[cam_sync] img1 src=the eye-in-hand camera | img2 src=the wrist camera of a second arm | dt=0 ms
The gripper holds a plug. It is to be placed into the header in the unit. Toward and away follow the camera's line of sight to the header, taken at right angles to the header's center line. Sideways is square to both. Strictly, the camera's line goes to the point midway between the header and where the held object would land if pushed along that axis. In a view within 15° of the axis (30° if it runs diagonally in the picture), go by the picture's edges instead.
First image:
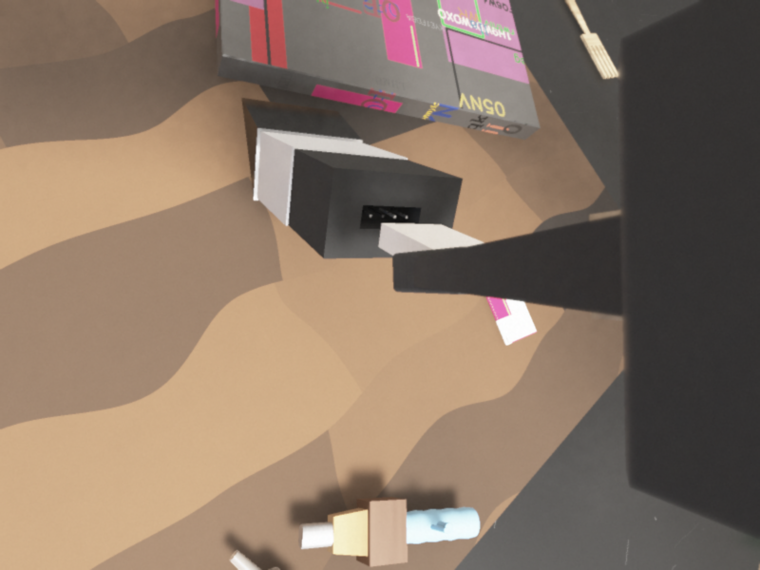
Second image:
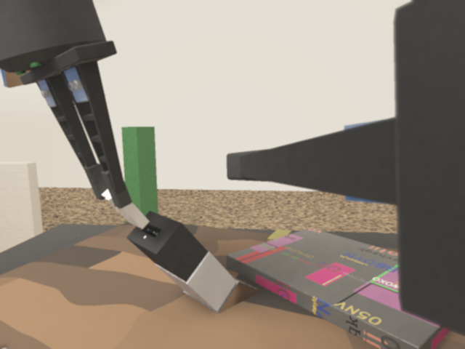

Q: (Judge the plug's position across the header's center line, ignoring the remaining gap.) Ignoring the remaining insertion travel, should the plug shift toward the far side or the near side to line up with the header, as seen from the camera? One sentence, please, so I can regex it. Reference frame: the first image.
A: It should shift toward the near side.
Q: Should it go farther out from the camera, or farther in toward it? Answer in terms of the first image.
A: Farther in toward the camera, 0.9 mm.
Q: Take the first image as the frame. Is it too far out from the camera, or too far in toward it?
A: Too far out from the camera, 0.9 mm.
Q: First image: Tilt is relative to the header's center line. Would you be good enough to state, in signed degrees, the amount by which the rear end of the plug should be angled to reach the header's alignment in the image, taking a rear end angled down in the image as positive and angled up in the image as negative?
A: +2°
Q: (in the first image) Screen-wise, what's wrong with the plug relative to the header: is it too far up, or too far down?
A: It's too far down on the screen.
